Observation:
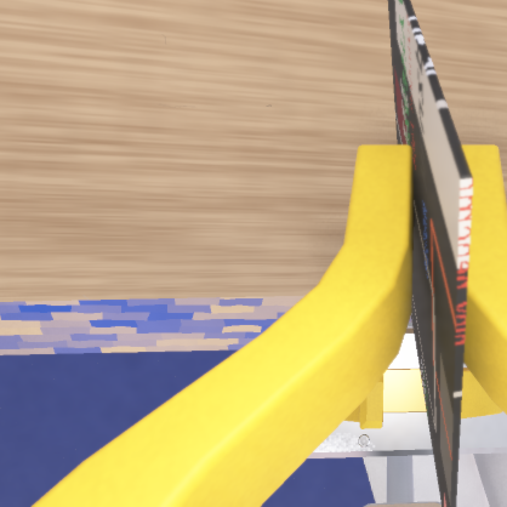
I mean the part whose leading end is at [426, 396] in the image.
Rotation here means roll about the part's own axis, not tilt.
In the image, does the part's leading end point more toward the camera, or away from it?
Away
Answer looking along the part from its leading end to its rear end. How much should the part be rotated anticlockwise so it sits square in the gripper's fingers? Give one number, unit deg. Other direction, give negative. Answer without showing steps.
10
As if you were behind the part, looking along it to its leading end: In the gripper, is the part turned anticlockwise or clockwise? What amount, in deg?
Anticlockwise, 10°
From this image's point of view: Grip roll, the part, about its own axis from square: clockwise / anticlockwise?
Anticlockwise
